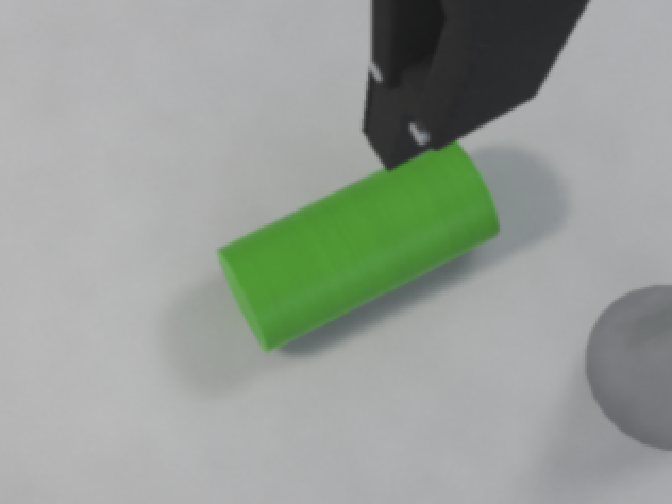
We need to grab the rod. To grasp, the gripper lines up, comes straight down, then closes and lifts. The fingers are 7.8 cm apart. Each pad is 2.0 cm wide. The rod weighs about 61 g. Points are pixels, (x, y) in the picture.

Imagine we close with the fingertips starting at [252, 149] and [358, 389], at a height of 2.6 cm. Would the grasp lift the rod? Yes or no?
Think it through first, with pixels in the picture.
Way in: clear.
The fingers overlap it by 0.7 cm from their tips.
They meet a corner or a slope.
That's too steep for friction to hold.
Answer: No
